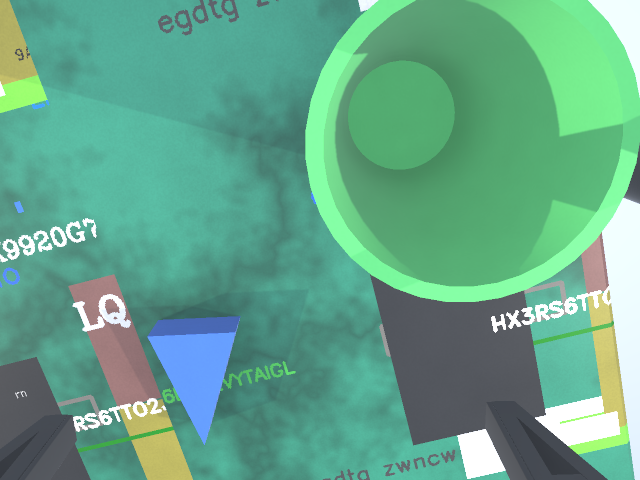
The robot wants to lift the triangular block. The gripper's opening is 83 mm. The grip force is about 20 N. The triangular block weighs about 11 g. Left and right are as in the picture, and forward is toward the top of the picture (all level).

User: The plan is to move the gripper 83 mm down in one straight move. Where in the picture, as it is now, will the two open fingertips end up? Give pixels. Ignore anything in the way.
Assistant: [175, 284] and [416, 276]

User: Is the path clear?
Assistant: Yes
